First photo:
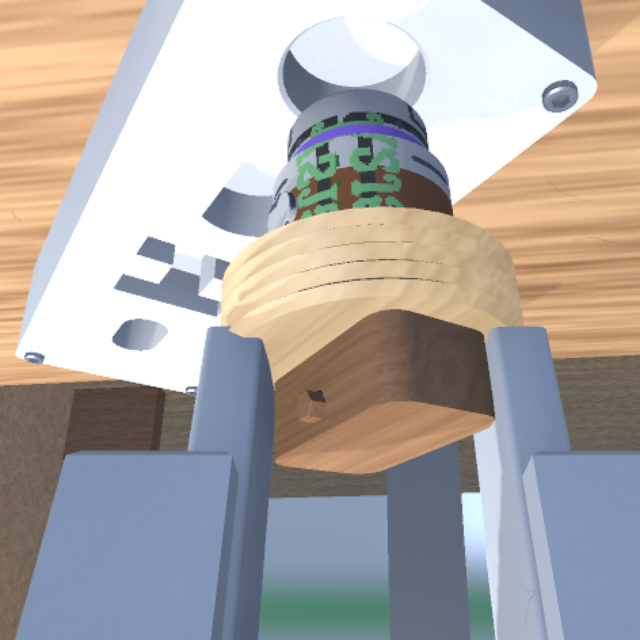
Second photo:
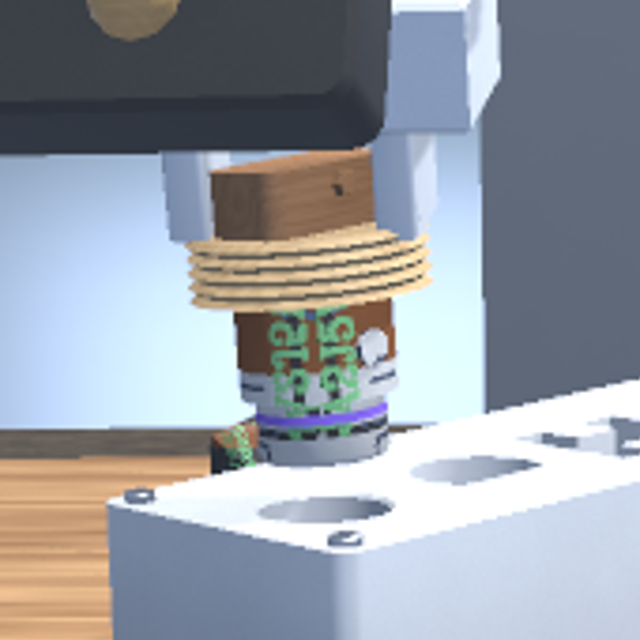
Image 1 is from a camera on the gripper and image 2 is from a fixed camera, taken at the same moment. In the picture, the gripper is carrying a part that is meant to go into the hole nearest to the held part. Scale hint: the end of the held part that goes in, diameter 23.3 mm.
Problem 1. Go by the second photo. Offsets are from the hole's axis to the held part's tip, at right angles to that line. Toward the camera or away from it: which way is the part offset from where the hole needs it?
Away

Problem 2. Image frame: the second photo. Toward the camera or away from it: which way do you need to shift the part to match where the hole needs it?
Toward

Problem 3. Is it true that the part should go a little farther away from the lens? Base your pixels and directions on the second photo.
No

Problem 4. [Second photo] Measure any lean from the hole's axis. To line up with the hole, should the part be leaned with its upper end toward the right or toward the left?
Its upper end should be leaned toward the right.

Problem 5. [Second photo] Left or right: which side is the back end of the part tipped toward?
Left
